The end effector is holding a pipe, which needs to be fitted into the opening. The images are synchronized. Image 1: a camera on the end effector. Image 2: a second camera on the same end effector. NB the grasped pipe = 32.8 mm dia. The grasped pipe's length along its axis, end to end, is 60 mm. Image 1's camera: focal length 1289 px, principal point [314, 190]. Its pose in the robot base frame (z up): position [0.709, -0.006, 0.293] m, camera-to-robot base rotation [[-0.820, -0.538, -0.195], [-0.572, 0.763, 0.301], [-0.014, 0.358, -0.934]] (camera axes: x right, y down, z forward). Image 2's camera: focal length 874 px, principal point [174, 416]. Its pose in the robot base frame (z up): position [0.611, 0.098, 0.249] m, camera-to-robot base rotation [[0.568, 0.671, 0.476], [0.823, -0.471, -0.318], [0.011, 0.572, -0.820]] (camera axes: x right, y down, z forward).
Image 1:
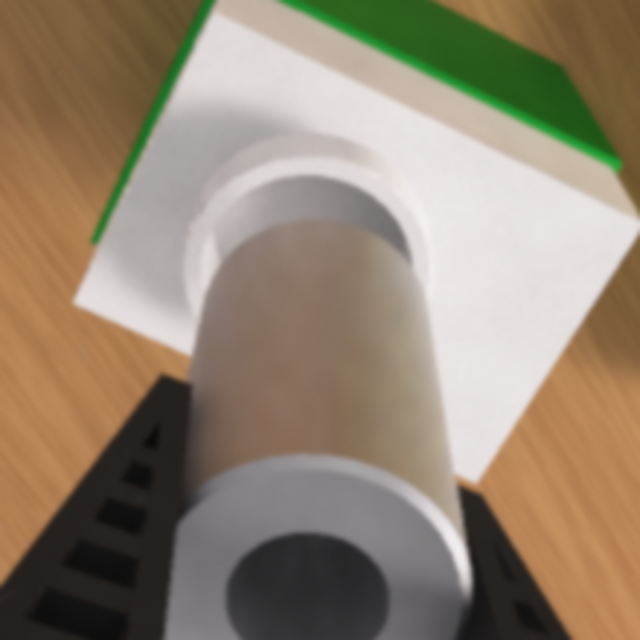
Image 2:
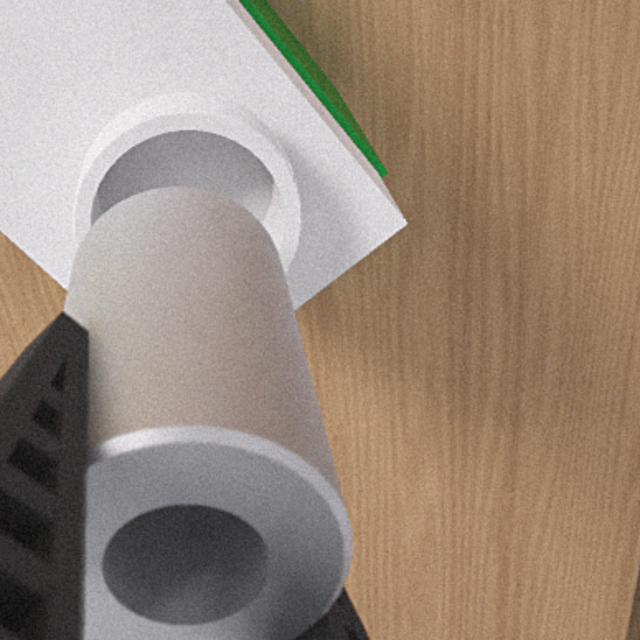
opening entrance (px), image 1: [307, 273]
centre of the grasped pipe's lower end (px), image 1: [315, 325]
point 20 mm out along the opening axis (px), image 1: [304, 331]
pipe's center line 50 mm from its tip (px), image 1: [309, 539]
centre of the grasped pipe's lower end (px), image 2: [177, 289]
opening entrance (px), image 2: [187, 227]
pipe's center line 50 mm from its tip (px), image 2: [183, 500]
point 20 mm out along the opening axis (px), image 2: [190, 278]
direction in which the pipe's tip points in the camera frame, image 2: [-0.01, -0.57, 0.82]
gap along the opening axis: 21.5 mm
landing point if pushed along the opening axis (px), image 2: [175, 234]
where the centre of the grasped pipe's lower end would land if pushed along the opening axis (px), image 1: [317, 263]

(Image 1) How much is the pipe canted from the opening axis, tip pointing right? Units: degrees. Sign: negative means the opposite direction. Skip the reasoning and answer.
0

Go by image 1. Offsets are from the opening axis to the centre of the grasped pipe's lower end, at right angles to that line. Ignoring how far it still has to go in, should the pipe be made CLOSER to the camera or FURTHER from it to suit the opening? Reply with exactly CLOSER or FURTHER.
FURTHER

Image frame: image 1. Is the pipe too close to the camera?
Yes.

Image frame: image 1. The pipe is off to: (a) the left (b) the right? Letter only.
b

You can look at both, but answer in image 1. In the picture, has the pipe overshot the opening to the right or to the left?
It has overshot to the right.
